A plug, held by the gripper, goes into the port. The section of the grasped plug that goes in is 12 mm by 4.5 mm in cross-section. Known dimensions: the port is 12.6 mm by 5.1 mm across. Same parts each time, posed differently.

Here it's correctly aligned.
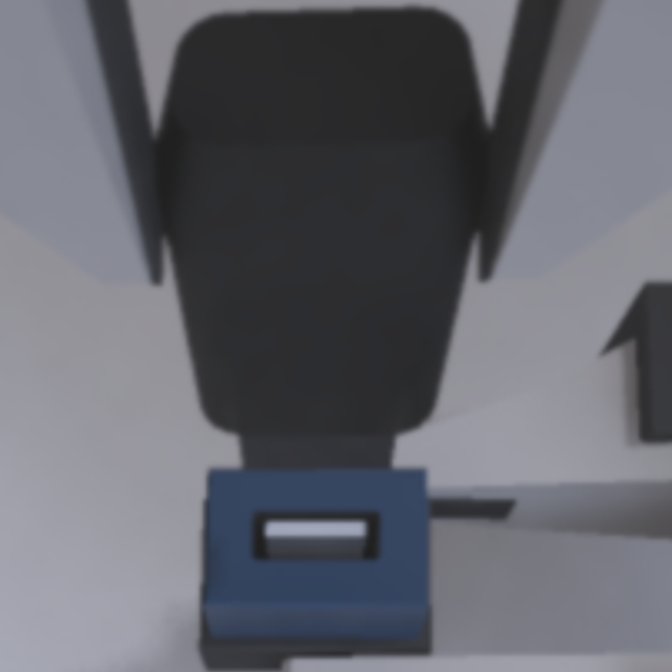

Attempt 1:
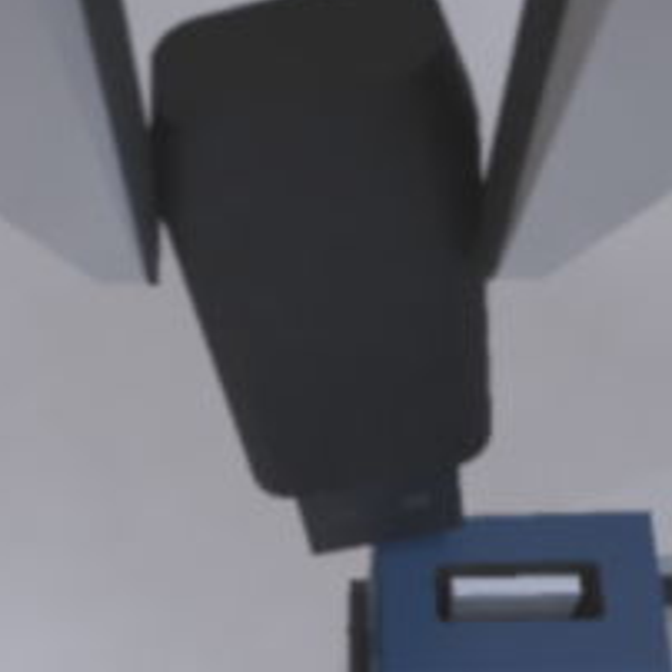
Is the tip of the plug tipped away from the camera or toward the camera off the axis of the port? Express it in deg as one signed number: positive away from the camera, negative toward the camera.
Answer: 2.3
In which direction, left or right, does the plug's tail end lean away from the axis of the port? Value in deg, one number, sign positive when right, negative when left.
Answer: -7.7
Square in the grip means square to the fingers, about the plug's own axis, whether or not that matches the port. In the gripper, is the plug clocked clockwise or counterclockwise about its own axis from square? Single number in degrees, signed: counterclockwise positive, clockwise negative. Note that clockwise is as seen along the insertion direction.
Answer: 7.9
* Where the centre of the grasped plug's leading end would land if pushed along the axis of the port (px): (383, 525)
